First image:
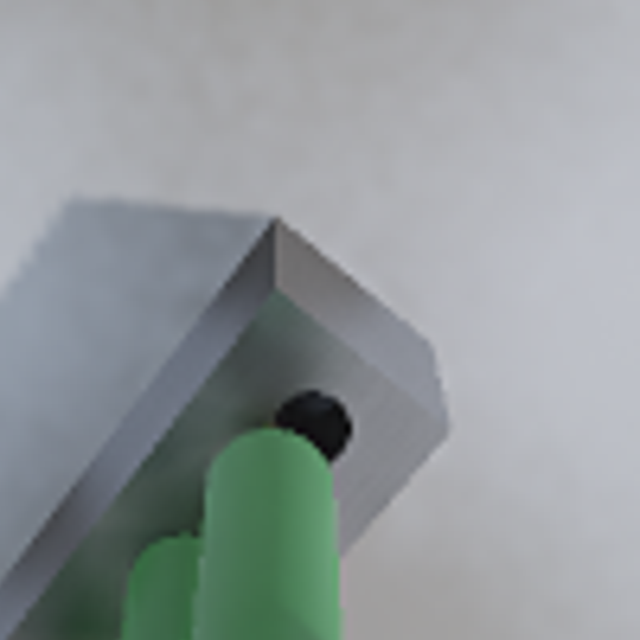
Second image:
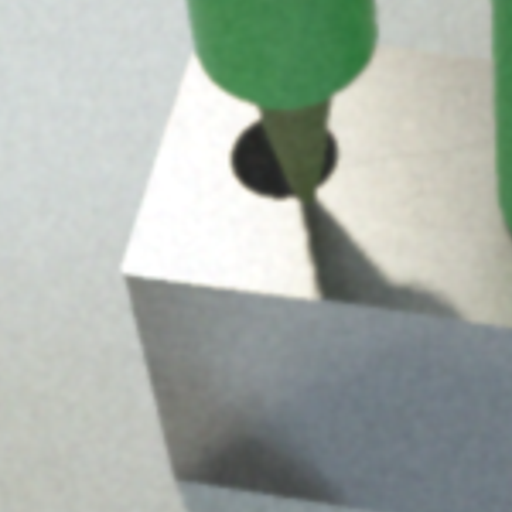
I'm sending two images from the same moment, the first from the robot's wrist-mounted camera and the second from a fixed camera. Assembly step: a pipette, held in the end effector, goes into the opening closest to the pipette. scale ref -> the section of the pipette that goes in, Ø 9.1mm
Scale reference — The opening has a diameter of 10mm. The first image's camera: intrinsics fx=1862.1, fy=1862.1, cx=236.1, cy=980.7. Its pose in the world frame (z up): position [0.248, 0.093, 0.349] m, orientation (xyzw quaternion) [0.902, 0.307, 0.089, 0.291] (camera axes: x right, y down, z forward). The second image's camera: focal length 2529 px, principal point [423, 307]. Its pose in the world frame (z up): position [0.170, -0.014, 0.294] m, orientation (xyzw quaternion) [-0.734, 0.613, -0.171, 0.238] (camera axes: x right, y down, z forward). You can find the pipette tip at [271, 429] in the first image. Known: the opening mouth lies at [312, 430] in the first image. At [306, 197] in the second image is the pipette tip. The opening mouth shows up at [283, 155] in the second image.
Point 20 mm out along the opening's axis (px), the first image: [314, 486]
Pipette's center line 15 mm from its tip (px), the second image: [292, 90]
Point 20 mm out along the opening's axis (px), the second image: [262, 9]
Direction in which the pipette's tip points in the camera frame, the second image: [0.04, 0.56, 0.83]
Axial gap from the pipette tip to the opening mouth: 0 mm
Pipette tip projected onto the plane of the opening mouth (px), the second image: [306, 198]
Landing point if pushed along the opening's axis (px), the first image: [271, 428]
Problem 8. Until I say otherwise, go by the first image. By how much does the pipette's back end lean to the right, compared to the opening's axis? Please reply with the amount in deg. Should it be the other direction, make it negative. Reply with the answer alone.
0
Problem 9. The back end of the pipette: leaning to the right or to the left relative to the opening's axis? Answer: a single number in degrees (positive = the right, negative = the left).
0
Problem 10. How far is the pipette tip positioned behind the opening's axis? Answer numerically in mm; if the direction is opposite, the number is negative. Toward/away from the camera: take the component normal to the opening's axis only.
0
